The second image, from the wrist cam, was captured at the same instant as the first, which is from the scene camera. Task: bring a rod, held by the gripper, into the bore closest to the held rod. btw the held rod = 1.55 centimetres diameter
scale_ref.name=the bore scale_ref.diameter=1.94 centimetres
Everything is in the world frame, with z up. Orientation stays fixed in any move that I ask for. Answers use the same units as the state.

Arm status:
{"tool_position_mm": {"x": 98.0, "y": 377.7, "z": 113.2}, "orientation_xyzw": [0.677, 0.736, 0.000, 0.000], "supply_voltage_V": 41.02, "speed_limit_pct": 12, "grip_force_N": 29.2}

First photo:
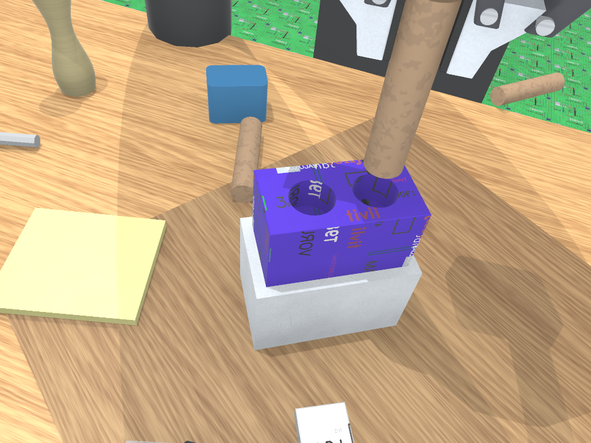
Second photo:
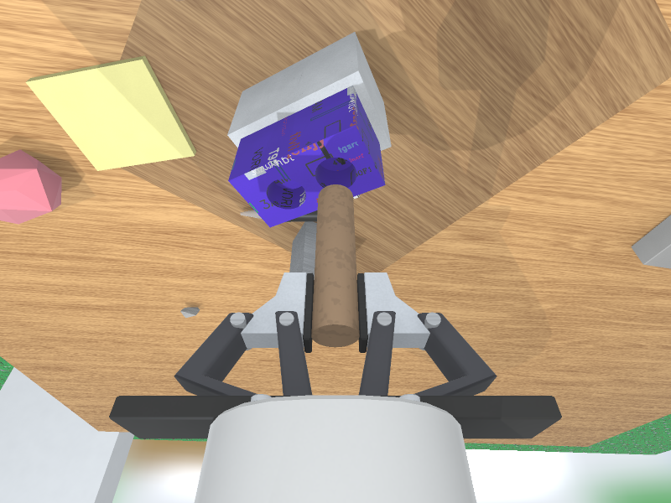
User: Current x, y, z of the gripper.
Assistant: {"x": 98.0, "y": 377.7, "z": 113.2}
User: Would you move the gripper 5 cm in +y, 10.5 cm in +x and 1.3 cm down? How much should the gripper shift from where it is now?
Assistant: {"x": 105.0, "y": 50.0, "z": -13.0}
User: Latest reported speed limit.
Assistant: 12%
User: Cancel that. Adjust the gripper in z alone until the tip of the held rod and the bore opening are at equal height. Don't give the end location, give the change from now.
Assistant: {"x": 0.0, "y": 0.0, "z": -15.2}
